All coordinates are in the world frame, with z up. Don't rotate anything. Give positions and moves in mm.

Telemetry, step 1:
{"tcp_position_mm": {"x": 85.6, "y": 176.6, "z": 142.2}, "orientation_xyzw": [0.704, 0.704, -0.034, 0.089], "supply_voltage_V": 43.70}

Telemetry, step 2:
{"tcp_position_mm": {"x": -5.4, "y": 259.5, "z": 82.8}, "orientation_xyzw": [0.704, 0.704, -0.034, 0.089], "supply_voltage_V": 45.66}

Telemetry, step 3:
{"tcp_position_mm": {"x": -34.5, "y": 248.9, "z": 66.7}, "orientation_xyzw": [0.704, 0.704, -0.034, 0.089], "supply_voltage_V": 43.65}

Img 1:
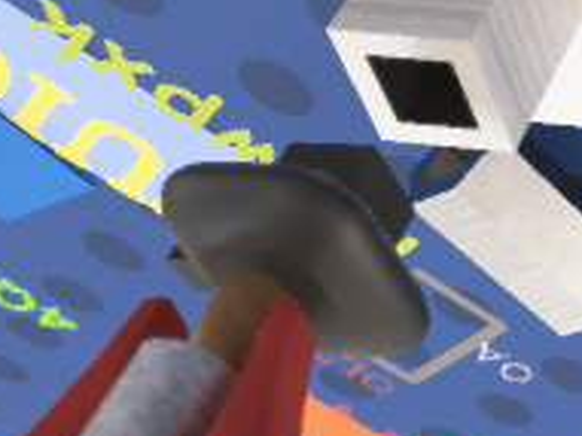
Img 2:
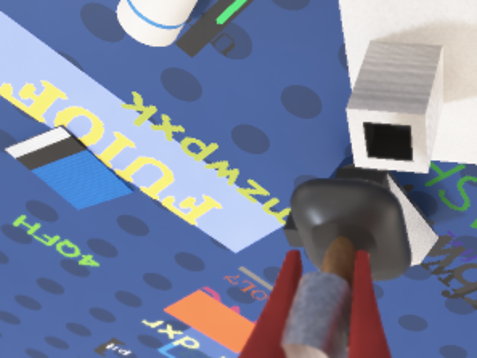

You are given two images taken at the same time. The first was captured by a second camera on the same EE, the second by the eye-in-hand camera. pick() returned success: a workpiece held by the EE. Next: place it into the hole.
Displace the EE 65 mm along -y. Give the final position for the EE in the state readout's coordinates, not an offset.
{"x": -34.5, "y": 183.9, "z": 66.7}

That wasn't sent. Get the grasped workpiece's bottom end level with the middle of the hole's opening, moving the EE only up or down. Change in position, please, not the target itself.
{"x": 0.0, "y": 0.0, "z": -14.1}

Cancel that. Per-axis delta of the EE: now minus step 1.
{"x": -120.1, "y": 72.3, "z": -75.5}
